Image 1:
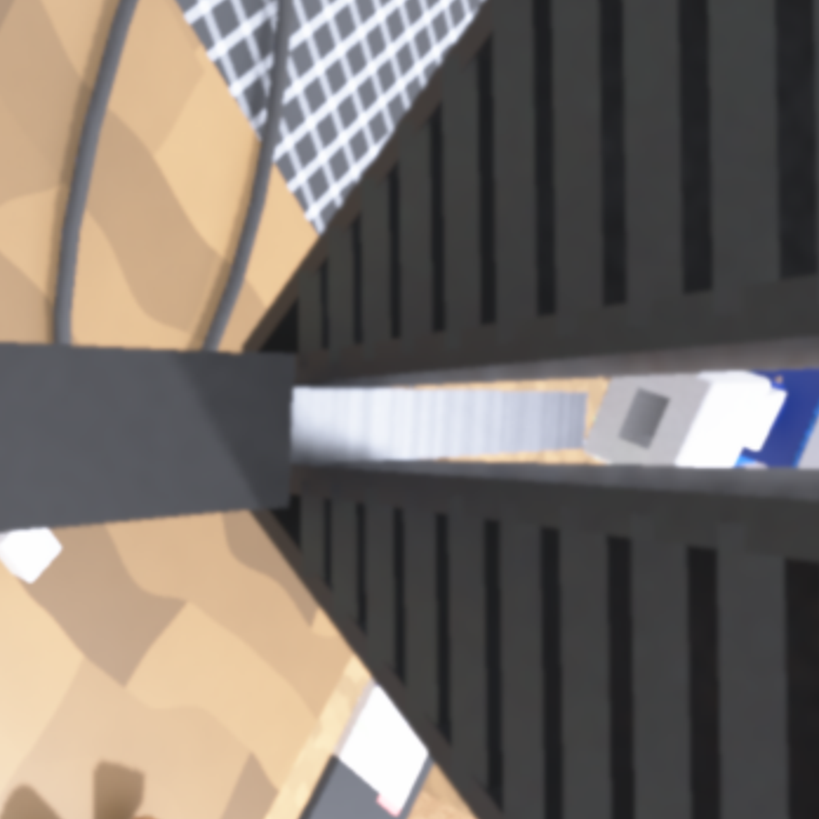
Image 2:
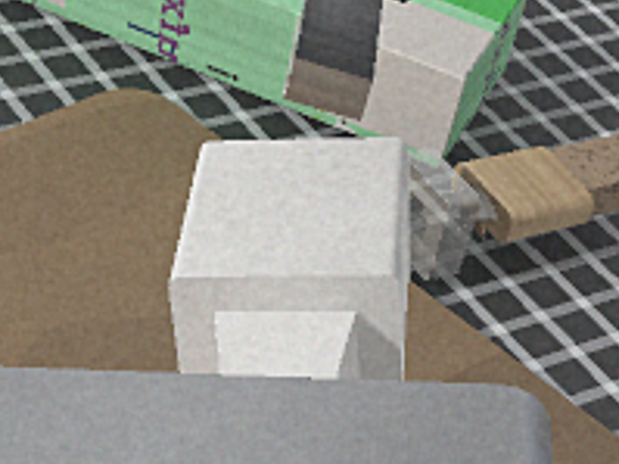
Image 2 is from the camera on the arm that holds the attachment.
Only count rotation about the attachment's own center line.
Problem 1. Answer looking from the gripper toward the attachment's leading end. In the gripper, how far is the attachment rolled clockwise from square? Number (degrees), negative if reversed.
-2.7
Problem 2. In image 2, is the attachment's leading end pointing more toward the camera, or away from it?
away
